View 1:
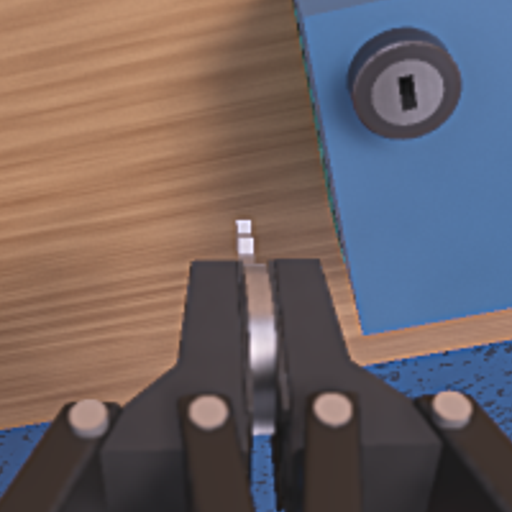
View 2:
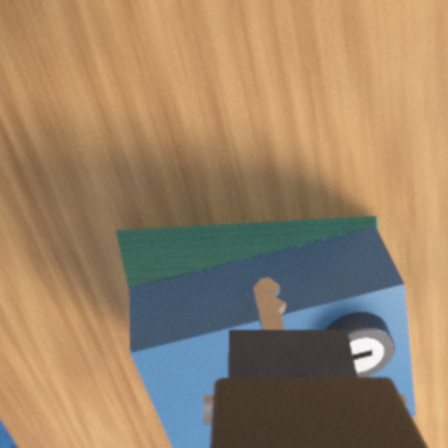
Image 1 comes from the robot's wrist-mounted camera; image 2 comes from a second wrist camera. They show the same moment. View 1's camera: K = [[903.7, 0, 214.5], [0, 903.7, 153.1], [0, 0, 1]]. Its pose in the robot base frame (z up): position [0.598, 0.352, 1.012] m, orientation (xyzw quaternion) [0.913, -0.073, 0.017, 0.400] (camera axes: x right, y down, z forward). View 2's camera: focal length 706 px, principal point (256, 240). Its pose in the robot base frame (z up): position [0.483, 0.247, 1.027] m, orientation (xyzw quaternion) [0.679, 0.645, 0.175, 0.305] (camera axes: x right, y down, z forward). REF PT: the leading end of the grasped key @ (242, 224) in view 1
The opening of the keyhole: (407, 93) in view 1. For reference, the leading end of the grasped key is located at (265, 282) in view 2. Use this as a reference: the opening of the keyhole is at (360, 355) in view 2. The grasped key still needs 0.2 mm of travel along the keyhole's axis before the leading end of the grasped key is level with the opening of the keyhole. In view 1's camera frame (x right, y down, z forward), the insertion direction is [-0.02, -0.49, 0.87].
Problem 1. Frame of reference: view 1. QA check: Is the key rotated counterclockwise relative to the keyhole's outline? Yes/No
No
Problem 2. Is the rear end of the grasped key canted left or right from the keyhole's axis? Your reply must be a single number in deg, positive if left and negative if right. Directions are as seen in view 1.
-1
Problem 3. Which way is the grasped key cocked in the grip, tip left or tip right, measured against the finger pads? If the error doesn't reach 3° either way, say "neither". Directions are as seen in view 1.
neither
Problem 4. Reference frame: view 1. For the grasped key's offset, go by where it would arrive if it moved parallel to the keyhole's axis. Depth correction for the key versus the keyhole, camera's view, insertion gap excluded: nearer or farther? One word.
nearer
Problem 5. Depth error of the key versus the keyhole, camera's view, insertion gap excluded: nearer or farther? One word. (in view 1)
farther
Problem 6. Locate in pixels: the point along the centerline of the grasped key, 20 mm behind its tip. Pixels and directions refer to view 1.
(250, 289)
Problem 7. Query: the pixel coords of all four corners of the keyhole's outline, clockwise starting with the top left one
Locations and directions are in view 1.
(397, 77), (413, 74), (417, 108), (402, 111)
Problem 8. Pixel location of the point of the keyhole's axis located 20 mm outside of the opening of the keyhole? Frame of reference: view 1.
(434, 148)
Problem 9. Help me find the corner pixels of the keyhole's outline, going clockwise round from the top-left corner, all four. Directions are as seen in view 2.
(347, 355), (372, 349), (373, 355), (348, 361)
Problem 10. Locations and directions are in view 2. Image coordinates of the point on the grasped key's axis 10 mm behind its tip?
(272, 310)
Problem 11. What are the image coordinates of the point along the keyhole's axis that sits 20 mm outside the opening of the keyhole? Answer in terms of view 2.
(382, 414)
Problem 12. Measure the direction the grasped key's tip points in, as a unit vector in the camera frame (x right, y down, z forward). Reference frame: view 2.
[-0.15, -0.60, 0.78]
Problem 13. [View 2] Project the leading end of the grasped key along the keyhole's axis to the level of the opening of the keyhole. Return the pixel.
(265, 281)
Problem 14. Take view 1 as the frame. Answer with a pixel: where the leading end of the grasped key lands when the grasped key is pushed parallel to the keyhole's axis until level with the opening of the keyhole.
(242, 223)
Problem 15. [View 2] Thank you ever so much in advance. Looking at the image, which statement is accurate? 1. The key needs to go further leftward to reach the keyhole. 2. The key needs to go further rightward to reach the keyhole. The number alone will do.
2
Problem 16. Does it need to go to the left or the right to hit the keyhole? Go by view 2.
right
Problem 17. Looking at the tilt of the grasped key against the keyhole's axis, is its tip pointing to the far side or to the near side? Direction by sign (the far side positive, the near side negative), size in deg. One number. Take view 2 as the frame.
-1
